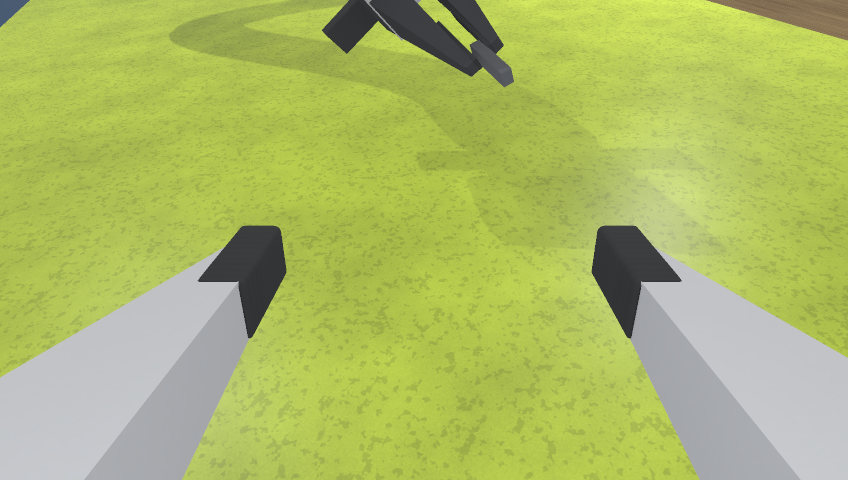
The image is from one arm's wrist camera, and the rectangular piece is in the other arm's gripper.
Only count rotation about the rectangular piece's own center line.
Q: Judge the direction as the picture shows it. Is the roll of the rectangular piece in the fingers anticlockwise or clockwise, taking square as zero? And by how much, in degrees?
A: clockwise, 19 degrees
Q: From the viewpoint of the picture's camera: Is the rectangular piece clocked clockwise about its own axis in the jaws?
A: yes
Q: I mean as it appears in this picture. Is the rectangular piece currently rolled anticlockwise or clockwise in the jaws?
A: clockwise
